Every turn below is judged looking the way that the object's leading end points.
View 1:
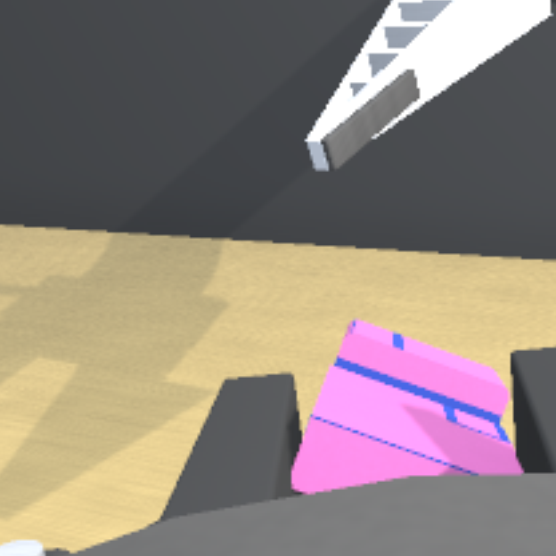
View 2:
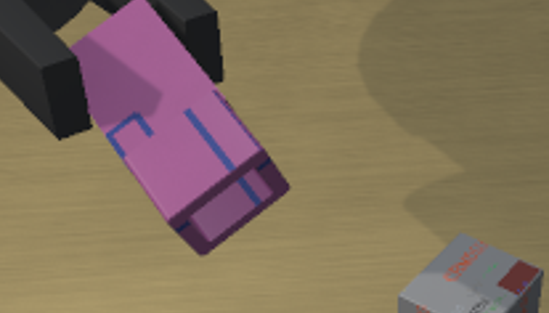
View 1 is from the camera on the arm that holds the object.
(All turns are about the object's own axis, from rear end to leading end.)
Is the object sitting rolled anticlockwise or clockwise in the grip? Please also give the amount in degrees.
26 degrees clockwise
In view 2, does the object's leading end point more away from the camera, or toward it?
Toward
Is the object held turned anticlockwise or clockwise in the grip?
Clockwise
